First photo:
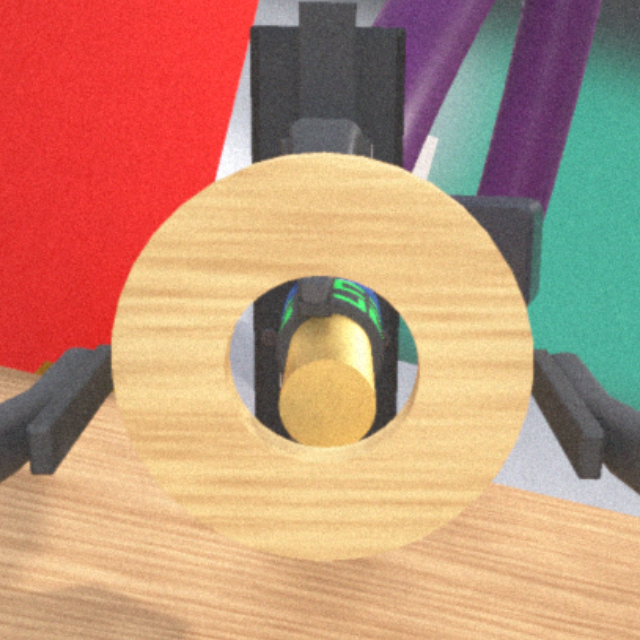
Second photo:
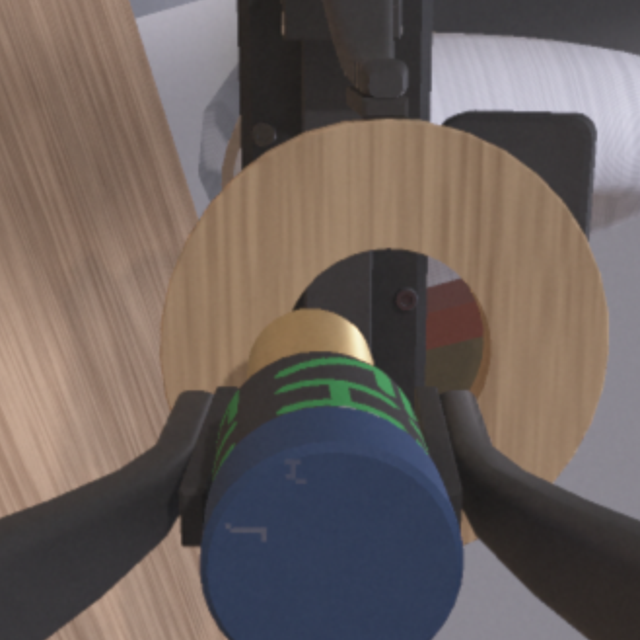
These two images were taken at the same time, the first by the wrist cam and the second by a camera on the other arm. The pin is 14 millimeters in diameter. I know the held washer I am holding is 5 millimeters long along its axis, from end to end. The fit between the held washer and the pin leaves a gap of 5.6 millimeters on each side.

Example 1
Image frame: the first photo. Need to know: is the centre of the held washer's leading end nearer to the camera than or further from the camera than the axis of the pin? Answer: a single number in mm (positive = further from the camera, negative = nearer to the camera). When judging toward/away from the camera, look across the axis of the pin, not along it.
-9.5
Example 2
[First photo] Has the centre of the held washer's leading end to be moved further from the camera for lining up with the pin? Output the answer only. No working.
Yes
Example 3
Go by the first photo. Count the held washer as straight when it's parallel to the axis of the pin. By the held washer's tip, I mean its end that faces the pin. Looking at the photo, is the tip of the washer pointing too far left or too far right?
It's pointing too far right.
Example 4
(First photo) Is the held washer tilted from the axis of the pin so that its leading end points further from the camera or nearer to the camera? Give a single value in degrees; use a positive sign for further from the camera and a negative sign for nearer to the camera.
0
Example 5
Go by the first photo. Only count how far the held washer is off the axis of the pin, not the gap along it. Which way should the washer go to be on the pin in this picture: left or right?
right
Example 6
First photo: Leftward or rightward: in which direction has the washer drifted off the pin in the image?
Leftward
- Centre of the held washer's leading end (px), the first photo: (323,360)
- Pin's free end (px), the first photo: (327,406)
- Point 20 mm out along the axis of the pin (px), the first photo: (325,461)
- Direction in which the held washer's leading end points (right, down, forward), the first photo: [0.02, -0.31, 0.95]
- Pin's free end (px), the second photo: (309,369)
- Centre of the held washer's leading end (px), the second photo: (387,353)
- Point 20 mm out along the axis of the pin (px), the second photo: (305,327)
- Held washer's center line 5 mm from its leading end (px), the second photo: (383,344)
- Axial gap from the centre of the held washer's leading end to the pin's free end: 8.2 mm
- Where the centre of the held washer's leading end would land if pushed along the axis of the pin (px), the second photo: (393,372)
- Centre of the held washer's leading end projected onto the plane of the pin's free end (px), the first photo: (324,342)
